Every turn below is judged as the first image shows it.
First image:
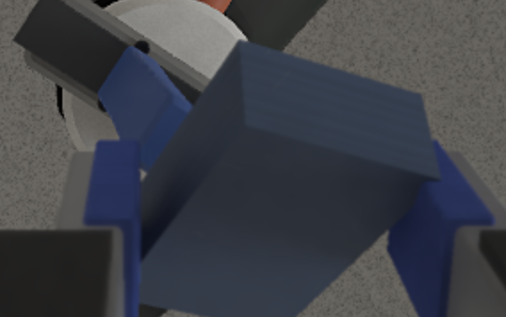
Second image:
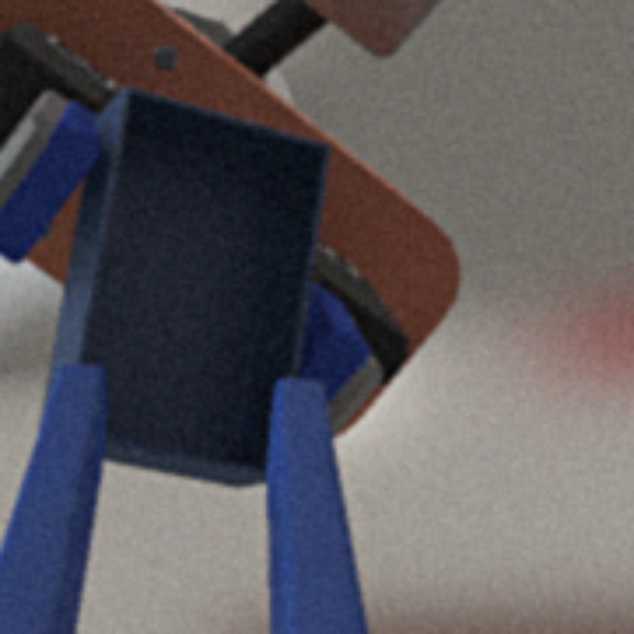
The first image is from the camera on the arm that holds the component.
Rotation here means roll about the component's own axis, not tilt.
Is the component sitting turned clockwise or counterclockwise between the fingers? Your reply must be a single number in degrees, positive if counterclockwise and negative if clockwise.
-23

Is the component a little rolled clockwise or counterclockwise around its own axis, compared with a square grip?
clockwise
